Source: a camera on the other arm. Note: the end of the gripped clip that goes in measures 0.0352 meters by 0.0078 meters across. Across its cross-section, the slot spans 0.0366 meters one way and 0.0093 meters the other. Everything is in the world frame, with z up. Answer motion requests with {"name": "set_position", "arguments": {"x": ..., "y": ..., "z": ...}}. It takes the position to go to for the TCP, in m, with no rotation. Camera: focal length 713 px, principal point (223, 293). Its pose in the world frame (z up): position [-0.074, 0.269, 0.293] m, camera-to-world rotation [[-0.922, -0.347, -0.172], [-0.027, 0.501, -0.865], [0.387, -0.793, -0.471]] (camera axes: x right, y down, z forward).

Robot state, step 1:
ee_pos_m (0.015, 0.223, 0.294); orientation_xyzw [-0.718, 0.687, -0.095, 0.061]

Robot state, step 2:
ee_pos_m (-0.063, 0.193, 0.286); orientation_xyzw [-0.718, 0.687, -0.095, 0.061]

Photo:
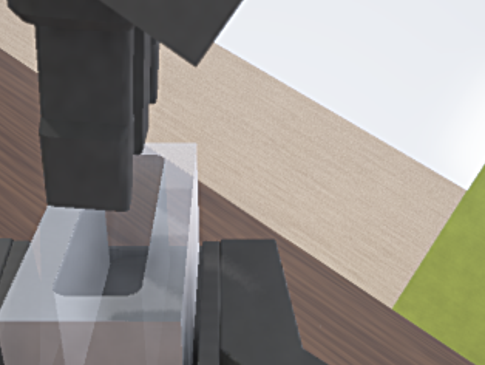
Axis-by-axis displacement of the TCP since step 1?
(-0.078, -0.030, -0.008)

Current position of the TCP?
(-0.063, 0.193, 0.286)

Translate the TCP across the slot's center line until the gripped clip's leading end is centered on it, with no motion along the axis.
{"name": "set_position", "arguments": {"x": -0.063, "y": 0.191, "z": 0.286}}
